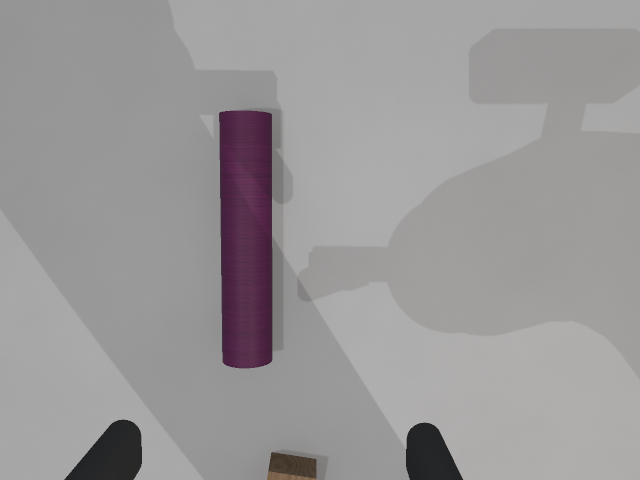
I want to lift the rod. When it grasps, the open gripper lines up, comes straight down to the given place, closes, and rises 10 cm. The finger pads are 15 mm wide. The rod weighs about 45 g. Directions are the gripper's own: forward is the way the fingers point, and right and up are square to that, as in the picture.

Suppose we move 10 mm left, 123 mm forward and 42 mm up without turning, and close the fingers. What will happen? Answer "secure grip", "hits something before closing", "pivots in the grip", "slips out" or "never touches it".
secure grip
